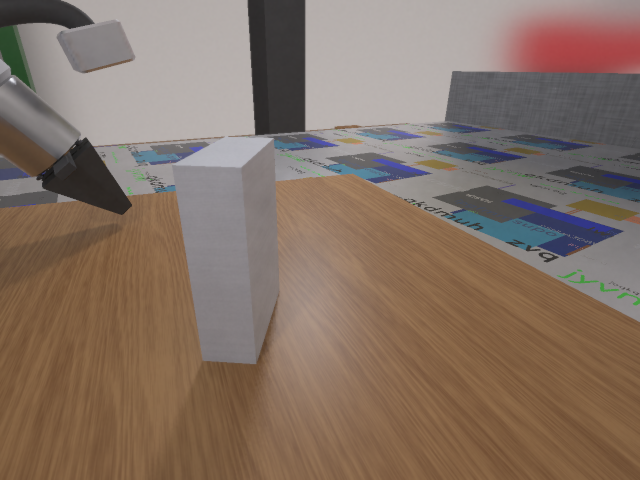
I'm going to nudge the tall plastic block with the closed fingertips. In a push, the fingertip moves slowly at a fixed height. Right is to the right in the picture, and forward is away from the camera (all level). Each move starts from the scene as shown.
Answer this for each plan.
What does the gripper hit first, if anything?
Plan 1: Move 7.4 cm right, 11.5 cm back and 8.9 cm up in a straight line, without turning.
Nothing
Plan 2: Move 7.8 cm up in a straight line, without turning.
Nothing
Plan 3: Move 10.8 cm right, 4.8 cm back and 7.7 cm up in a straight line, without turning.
Nothing
